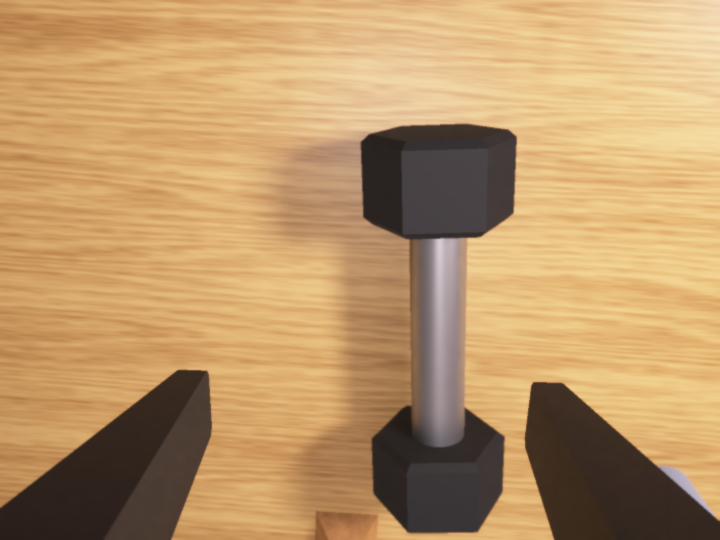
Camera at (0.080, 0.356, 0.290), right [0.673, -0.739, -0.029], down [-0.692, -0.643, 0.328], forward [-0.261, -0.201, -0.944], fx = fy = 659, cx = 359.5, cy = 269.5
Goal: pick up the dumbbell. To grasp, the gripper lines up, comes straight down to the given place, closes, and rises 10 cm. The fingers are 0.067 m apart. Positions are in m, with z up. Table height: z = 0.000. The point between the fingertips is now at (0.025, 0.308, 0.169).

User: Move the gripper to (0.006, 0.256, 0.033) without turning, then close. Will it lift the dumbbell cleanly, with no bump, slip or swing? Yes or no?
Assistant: No

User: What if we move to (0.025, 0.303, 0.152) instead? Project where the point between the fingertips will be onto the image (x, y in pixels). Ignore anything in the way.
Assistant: (385, 382)

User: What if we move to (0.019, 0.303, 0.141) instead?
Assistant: (369, 377)
